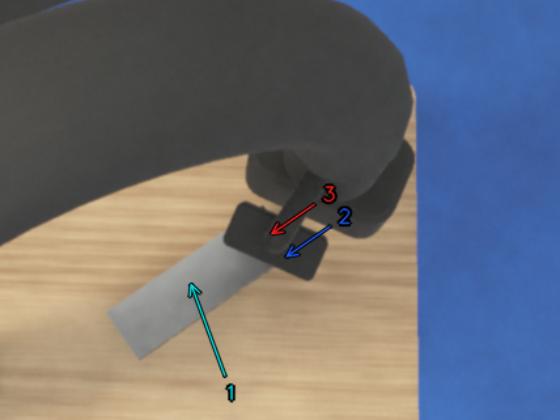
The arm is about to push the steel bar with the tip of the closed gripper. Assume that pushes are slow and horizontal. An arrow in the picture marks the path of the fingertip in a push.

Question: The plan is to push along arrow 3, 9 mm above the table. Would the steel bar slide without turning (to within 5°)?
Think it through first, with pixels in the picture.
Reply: The push goes from (314, 204) to (272, 233).
In the picture, it goes mostly left.
The center of mass is at (201, 282).
The push's line passes through the center of mass.
Pushing left, through the center of mass, slides it with almost no turn.
Answer: Yes
